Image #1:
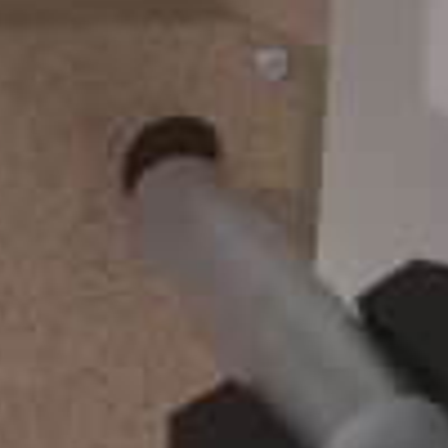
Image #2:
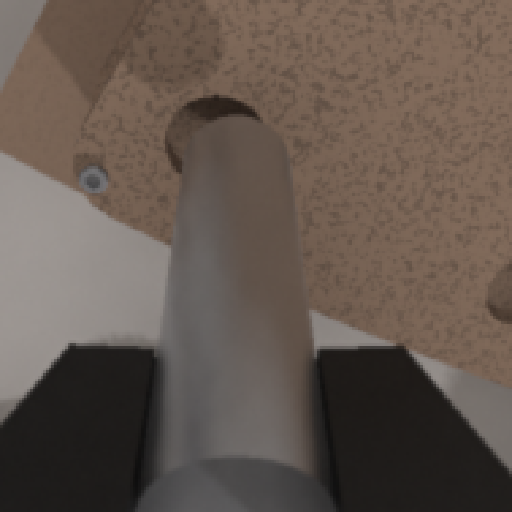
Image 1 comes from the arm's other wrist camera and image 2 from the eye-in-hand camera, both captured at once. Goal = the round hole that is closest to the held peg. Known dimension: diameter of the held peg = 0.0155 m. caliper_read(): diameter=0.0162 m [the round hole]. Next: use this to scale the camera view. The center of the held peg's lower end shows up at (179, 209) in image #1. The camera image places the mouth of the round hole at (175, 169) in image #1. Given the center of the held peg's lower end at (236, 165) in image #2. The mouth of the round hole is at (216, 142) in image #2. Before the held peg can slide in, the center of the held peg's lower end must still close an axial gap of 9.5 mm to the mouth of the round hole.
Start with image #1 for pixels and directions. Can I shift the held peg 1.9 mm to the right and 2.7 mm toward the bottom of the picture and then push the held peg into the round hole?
No. That move goes the wrong way. Swing the held peg's tail end 2° to the left and 3° toward the top of the picture, pivoting on its leading end. Shift the held peg 1.9 mm to the right and 2.7 mm toward the top of the picture. Then slide it straight in.
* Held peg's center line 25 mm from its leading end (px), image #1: (241, 285)
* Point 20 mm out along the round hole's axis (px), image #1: (216, 215)
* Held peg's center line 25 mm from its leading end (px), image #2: (236, 253)
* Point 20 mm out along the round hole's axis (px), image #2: (214, 210)
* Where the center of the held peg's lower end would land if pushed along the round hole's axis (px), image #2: (235, 135)
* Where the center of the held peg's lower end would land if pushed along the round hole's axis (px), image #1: (162, 187)
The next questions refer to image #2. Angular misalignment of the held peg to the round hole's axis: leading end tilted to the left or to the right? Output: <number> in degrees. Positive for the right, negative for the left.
1
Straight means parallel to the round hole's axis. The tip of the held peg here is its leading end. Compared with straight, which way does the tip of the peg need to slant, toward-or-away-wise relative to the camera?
Toward the camera
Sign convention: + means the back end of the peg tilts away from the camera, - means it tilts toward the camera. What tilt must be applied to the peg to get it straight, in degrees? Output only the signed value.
+4
